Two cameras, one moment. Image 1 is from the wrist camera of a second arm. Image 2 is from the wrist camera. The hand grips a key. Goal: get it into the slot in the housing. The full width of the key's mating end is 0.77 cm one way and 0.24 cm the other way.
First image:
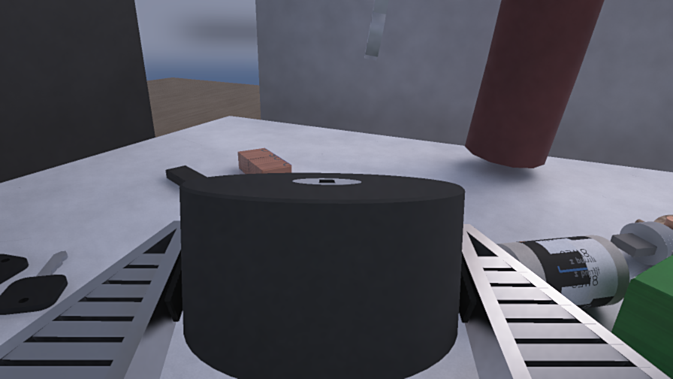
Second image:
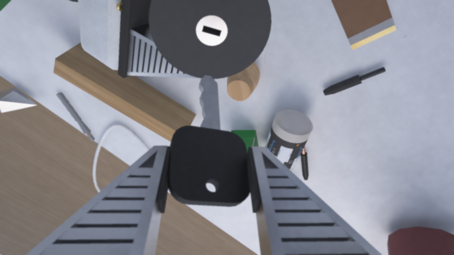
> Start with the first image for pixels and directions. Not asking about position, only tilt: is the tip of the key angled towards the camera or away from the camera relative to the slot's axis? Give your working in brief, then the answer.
Tip at (370,57)
10 mm back along its center line: (380,6)
If it were straight, that would be at (372,3)
The difference has a component of 1.6 px away from the camera
At about 1.91 px/mm, that's 1.6 / 1.91 = 0.8 mm
Its rear end leans asin(0.8 / 10) = 5° that way, so its tip points towards the camera
=> Towards
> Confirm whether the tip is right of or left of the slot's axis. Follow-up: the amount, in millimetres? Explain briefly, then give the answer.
Tip at (370,57), slot at (327,181)
Gap along the axis ≈ 24.1 mm
Pushed straight in, it lands at (367,181)
Its miss has a component of 40.7 px right
Scale that way ≈ 5.02 px/mm
Offset = 40.7 / 5.02 = 8.1 mm
=> Right, 8.1 mm
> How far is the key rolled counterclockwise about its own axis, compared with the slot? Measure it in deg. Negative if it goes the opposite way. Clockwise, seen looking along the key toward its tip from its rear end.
-2
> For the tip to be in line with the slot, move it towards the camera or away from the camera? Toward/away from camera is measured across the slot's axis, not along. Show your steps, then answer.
The first image: tip at (370,57), slot at (327,181)
The second image: tip at (207,77), slot at (211,31)
Let g be the gap along the axis, d the offset away from the first image's camera, and s the offset to the right in the first image
s ≈ 8.1 mm
In the first image it looks 24.0 mm out along the axis: 1.0 g + 0.09 d = 24.0
In the second image it looks -2.1 mm across the axis (right is positive): 0.94 d - 0.34 s = -2.1
Solving: g = 23.9 mm, d = 0.7 mm
=> Towards
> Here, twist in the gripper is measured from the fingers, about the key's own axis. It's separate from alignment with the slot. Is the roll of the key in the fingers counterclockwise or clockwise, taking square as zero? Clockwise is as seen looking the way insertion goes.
Clockwise
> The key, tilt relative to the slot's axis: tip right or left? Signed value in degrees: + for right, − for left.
-9
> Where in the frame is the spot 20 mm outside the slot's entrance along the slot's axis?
(328,78)
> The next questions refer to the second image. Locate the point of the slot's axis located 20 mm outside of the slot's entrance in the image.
(212,54)
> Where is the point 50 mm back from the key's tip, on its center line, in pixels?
(211,201)
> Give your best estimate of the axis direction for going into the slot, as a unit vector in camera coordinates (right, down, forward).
[-0.04, -0.71, 0.70]
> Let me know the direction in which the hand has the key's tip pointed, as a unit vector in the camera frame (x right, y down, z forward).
[-0.06, -0.83, 0.56]
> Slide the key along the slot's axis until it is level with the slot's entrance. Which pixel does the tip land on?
(207,47)
